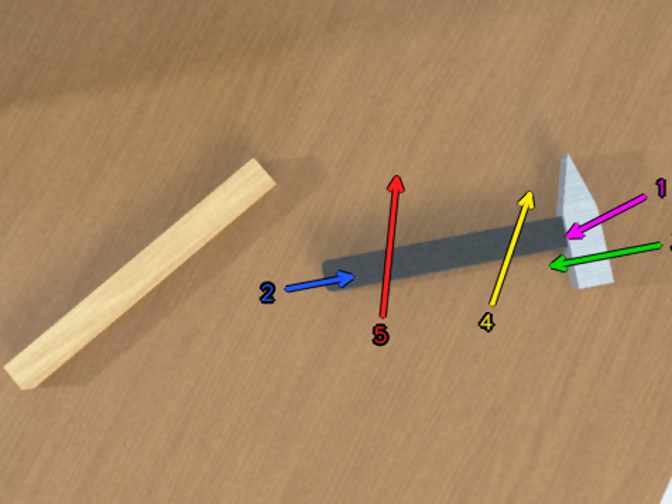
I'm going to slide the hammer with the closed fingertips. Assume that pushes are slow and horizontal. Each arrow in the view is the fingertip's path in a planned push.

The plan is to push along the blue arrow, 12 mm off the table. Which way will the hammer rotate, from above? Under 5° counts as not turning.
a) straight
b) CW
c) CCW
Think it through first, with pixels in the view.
The push goes from (287, 289) to (350, 277).
In the view, it goes mostly right.
The center of mass is at (566, 235).
The push's line passes through the center of mass.
Pushing right, through the center of mass, slides it with almost no turn.
Answer: a
